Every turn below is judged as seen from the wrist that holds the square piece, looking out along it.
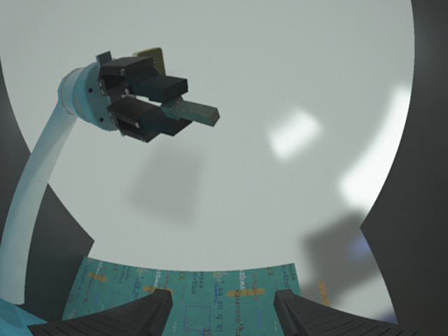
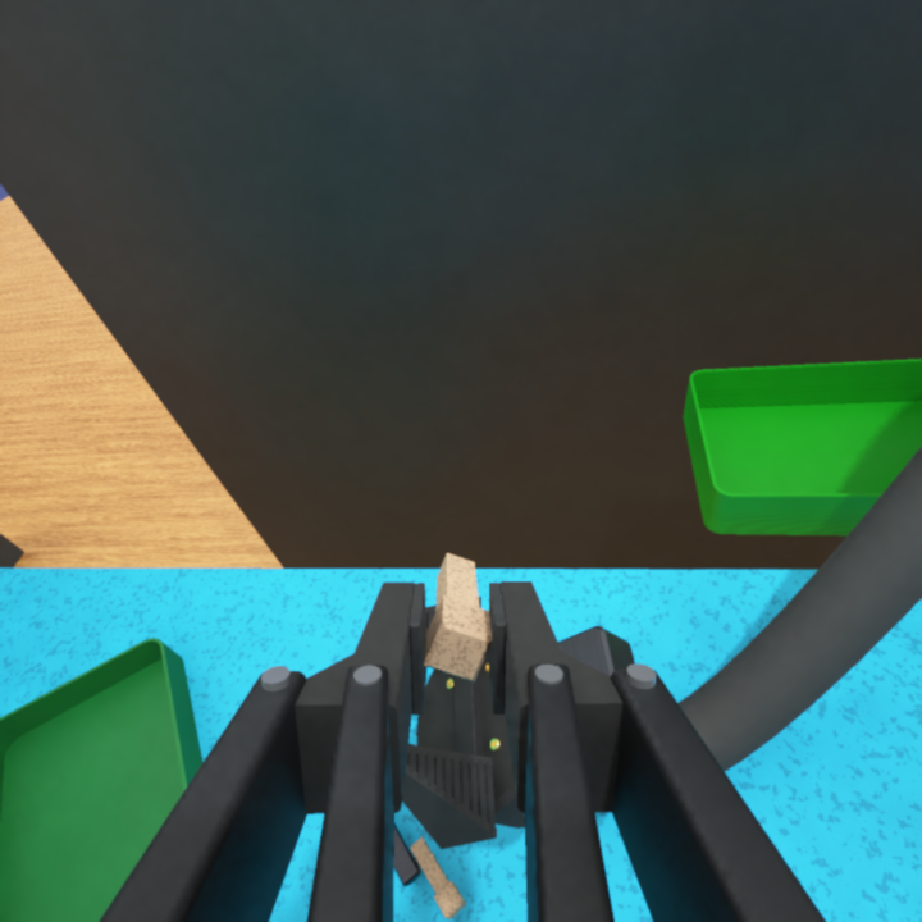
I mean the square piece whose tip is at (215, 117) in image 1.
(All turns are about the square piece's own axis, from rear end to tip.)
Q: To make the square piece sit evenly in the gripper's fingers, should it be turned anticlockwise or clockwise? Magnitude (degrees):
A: Anticlockwise, 22°
